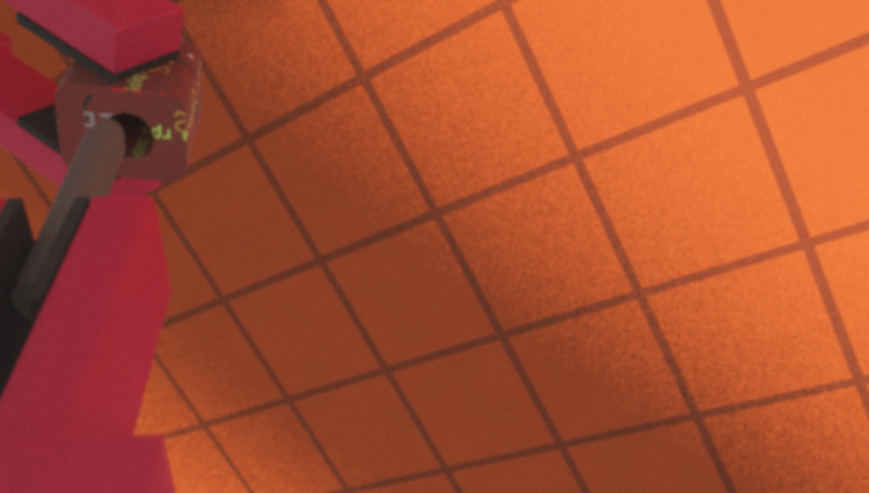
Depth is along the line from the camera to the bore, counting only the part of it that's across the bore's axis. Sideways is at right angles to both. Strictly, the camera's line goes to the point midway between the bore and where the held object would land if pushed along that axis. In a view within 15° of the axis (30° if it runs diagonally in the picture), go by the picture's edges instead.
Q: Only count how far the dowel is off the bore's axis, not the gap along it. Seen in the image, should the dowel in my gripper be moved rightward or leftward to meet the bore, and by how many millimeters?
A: Rightward, 4 mm

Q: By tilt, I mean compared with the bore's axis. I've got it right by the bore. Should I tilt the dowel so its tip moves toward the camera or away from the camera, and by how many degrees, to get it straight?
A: Tip away from the camera, 5°

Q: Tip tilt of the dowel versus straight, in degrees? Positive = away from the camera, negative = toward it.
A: -5°

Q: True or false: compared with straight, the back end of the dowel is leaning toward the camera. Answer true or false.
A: false

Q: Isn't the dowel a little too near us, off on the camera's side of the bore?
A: Yes
